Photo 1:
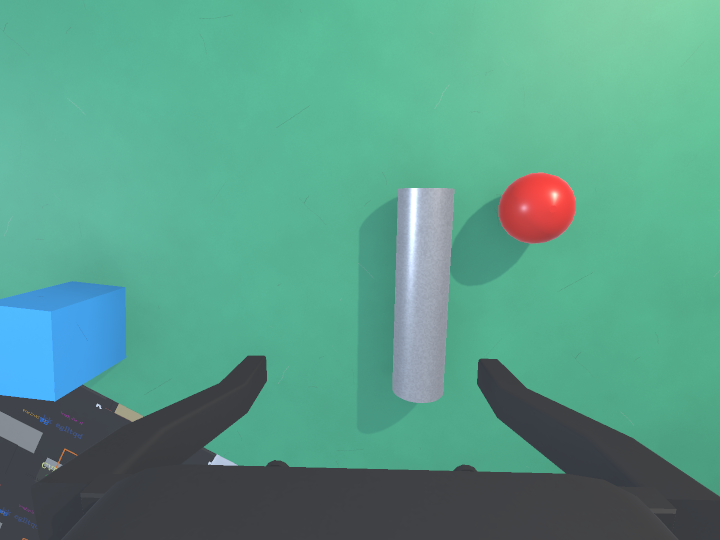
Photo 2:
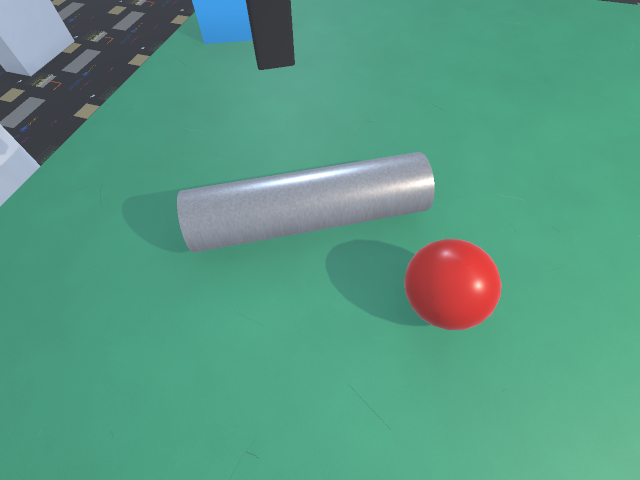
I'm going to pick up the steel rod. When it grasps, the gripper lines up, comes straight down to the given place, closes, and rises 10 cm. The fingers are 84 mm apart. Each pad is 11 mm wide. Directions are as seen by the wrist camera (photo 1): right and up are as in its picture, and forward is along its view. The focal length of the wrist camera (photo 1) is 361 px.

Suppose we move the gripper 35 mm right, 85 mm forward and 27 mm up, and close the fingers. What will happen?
It's held firmly, and lifts cleanly.
